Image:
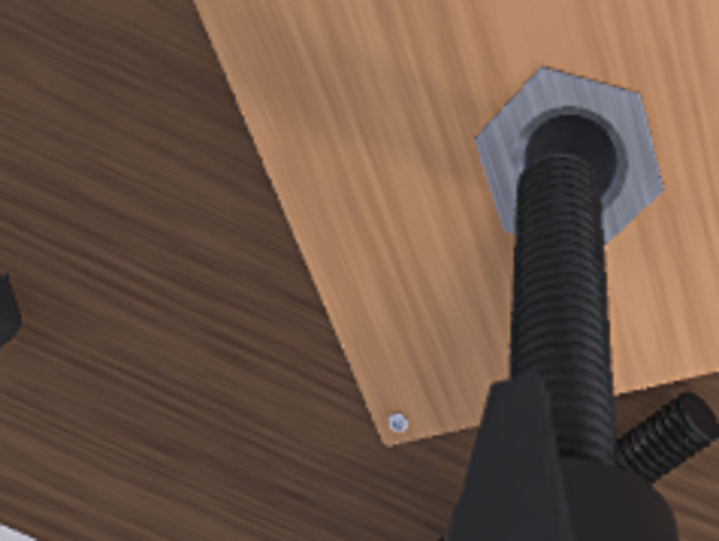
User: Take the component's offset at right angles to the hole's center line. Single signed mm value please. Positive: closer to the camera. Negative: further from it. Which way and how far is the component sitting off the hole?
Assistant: -4

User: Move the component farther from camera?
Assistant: No

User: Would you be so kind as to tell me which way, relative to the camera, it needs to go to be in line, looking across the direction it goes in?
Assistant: Toward the camera

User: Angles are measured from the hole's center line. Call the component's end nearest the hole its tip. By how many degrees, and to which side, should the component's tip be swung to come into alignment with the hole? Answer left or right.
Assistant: 6 degrees, right

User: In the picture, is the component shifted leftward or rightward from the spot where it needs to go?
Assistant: It's shifted leftward.

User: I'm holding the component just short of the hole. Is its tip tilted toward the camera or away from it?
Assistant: Toward the camera.

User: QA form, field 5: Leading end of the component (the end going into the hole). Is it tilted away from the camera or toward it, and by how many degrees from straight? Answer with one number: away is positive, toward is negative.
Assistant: -11°

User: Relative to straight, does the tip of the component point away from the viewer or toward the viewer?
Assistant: toward
